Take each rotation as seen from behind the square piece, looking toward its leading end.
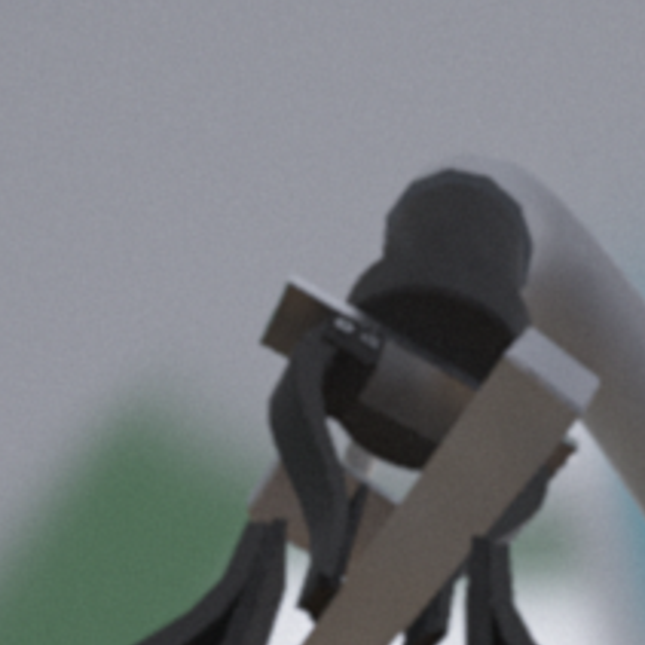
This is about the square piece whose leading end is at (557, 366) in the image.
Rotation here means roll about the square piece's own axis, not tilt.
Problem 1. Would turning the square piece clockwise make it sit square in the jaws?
Yes

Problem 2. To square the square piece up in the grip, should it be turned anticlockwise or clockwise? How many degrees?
16° clockwise
